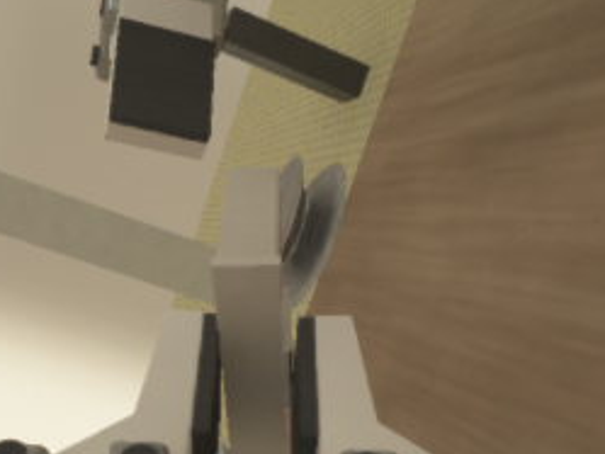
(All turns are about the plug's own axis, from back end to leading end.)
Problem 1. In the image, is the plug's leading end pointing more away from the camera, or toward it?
away

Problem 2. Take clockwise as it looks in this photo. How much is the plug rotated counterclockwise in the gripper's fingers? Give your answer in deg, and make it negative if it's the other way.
4.3
